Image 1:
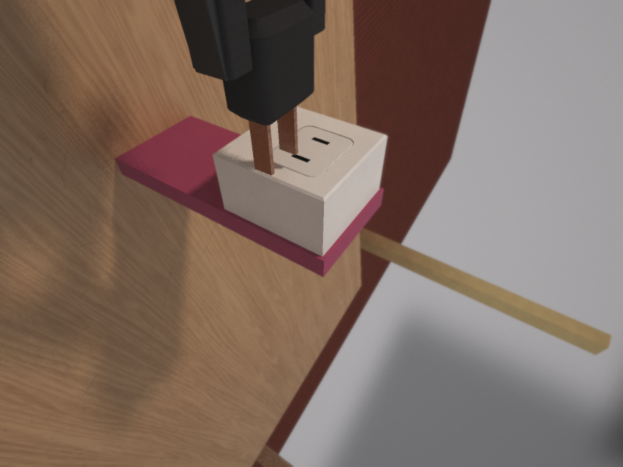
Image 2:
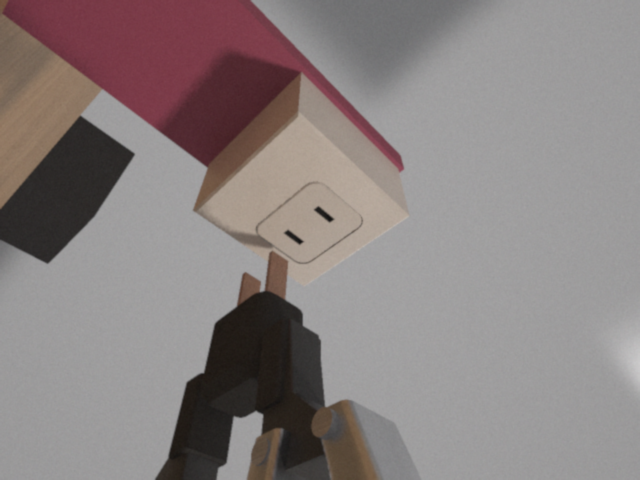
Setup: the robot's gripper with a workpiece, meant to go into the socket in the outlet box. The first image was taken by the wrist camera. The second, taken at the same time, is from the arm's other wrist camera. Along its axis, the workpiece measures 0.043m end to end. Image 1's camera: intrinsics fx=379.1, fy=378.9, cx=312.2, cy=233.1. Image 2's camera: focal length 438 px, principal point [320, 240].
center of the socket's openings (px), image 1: [310, 149]
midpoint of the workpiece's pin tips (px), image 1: [277, 161]
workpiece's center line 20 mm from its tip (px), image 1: [272, 100]
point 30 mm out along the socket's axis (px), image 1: [310, 60]
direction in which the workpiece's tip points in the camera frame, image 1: [0.00, 0.70, 0.71]
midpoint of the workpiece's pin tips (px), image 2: [265, 266]
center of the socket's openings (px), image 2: [308, 226]
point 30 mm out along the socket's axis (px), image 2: [306, 304]
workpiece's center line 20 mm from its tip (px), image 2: [258, 319]
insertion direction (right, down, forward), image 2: [0.00, -0.67, 0.75]
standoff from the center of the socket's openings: 5.0 mm
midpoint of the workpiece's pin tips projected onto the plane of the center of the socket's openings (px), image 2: [266, 255]
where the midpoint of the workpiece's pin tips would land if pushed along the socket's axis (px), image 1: [278, 174]

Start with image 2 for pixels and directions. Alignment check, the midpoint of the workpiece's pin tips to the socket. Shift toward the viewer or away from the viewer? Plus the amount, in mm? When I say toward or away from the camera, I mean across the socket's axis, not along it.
13.4 mm toward

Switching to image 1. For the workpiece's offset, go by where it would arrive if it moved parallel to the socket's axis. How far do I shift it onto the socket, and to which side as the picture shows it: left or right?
11.2 mm to the right

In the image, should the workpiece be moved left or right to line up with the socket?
Right
